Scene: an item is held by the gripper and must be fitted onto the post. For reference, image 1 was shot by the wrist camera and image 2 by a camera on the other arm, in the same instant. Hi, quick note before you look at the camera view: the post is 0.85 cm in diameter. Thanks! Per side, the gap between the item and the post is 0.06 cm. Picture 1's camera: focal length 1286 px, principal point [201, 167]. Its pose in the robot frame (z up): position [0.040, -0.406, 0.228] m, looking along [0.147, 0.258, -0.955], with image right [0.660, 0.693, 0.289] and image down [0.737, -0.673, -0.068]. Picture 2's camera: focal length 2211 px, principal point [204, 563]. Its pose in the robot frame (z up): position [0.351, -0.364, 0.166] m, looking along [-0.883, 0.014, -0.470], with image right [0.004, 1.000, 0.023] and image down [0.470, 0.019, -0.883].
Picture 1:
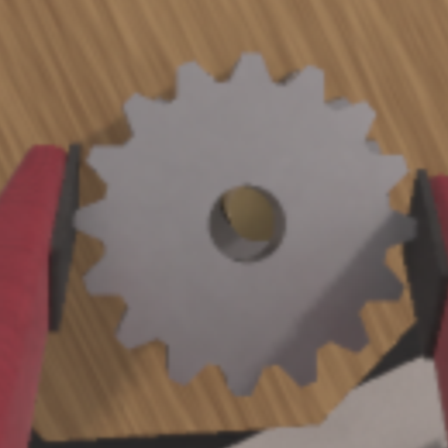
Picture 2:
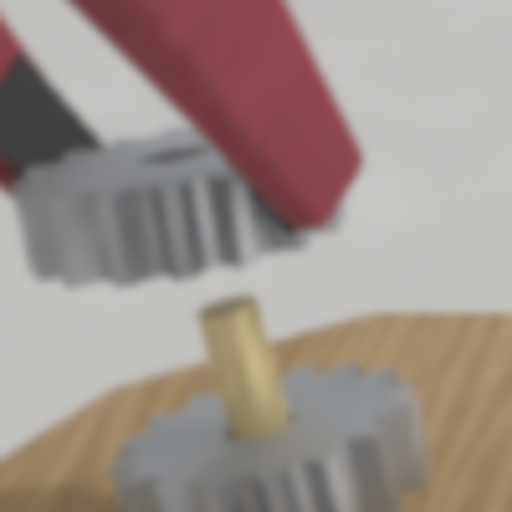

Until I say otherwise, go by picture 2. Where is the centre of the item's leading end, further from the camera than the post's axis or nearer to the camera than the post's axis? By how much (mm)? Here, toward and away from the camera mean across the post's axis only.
Further, 2.1 mm

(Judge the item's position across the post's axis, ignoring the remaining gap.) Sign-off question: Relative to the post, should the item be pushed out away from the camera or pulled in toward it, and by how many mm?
In toward the camera, 2.1 mm

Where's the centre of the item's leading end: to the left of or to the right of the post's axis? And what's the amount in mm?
Left, 2.6 mm

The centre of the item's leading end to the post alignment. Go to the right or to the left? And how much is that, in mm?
Right, 2.6 mm

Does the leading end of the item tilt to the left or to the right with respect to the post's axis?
Left

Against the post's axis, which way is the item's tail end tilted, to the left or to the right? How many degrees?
Right, 6°
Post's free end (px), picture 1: [258, 211]
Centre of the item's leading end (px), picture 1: [238, 222]
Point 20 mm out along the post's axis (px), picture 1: [269, 227]
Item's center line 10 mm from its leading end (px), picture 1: [246, 223]
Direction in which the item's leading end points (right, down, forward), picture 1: [-0.07, 0.03, 1.00]
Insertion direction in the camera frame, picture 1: [-0.02, -0.06, 1.00]
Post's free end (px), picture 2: [226, 306]
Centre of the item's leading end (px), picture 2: [187, 242]
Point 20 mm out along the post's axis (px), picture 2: [186, 162]
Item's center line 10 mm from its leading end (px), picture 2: [174, 167]
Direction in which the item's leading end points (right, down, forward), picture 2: [0.17, 0.92, 0.35]
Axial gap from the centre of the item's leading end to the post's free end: 9.3 mm
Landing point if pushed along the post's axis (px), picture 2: [206, 308]
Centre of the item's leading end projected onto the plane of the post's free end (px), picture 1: [235, 215]

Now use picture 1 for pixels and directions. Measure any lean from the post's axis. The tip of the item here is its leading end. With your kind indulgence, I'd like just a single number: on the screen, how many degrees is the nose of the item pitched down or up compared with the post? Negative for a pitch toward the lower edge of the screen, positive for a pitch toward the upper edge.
-5°

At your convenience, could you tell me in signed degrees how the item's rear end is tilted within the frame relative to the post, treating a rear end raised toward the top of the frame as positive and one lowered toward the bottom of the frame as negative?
+5°
